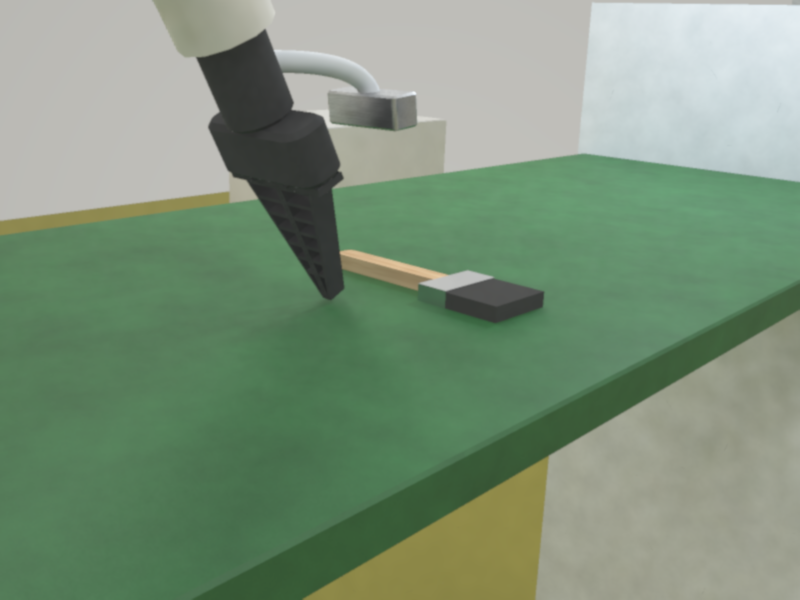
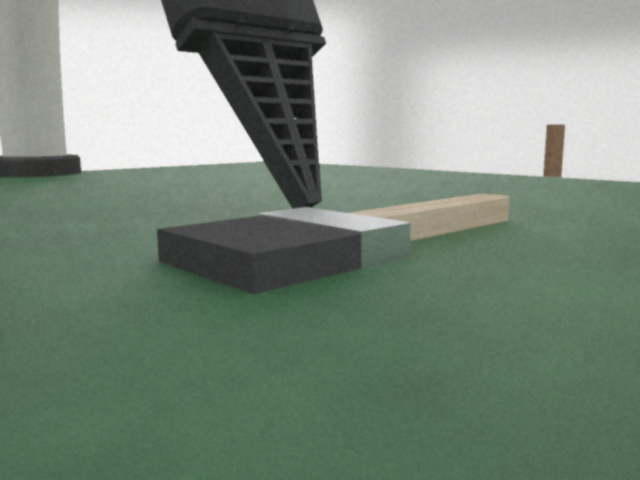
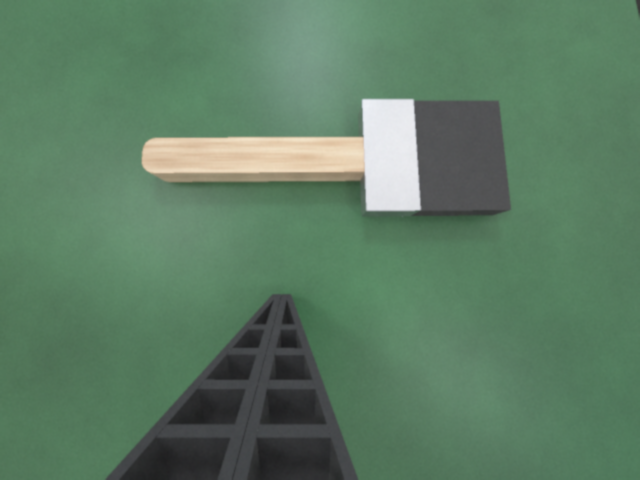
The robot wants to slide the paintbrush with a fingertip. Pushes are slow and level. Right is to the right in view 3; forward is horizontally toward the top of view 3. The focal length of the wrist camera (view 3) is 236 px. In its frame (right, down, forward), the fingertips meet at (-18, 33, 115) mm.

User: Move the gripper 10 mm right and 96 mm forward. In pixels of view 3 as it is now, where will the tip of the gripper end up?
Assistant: (304, 123)

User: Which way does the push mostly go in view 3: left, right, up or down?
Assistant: up

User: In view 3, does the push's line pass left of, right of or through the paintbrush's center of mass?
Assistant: Left of it

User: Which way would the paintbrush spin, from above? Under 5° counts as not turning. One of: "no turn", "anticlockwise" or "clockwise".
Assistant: clockwise
